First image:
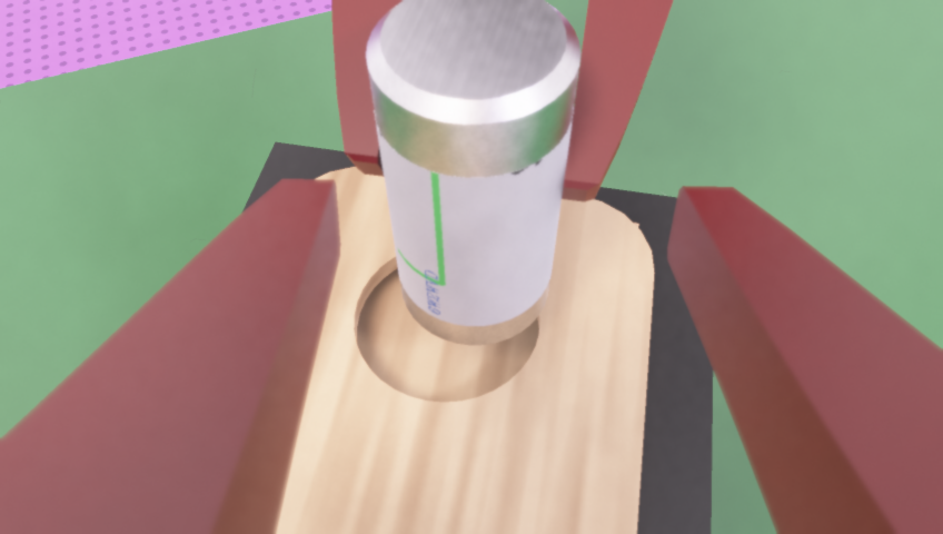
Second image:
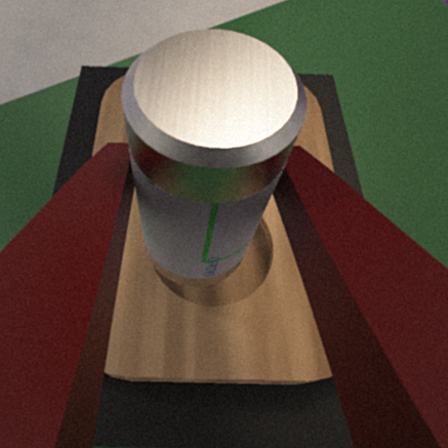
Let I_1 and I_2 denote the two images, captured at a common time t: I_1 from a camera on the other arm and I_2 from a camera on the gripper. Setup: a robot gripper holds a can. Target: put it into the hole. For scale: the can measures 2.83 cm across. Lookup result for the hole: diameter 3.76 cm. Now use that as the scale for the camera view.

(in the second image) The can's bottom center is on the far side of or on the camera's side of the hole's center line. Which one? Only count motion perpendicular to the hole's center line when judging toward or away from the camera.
Camera's side

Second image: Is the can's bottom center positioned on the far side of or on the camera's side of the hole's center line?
Camera's side

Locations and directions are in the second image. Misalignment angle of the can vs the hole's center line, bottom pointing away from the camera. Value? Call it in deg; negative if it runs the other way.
0

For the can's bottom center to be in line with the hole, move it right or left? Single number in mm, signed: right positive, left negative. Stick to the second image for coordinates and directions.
5

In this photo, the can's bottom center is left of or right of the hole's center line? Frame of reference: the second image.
Left

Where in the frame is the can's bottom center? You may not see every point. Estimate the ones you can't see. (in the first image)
(475, 286)

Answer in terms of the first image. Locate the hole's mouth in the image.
(447, 316)

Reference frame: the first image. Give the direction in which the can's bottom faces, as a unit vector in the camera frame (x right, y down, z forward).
[0.01, 0.58, 0.82]

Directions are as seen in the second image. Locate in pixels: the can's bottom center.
(195, 238)

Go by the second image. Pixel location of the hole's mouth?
(211, 243)

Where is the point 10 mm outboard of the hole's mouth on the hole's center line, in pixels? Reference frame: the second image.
(214, 229)

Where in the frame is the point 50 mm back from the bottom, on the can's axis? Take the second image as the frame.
(210, 120)

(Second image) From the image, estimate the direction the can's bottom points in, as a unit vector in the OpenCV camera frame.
[-0.03, 0.51, 0.86]

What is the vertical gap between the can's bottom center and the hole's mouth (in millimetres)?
9 mm

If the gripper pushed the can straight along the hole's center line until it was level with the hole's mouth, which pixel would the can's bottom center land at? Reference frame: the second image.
(193, 250)

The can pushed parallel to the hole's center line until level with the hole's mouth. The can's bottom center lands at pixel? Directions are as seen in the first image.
(475, 310)
